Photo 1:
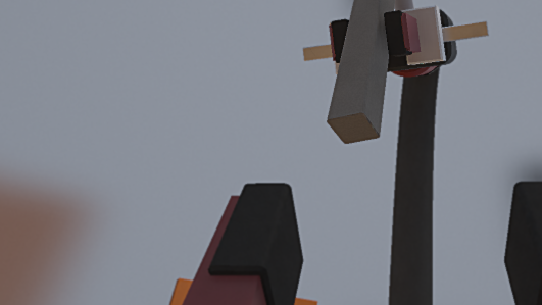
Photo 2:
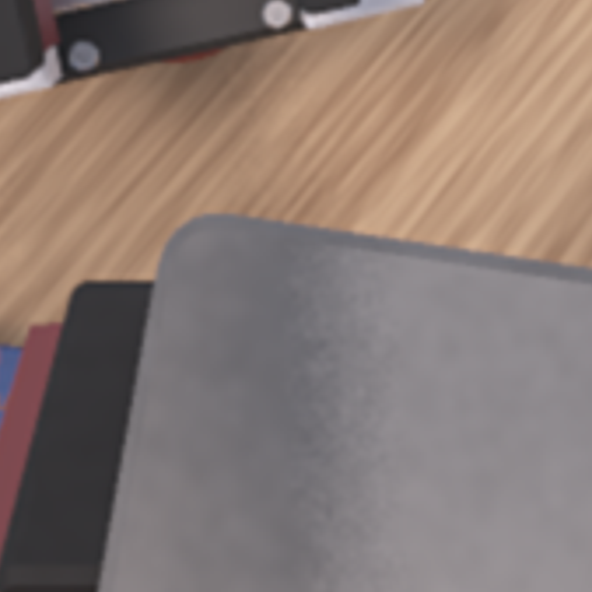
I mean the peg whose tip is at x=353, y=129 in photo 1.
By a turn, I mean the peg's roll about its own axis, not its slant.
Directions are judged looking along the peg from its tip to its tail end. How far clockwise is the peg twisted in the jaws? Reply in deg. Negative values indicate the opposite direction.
-9
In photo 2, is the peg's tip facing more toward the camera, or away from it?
Away
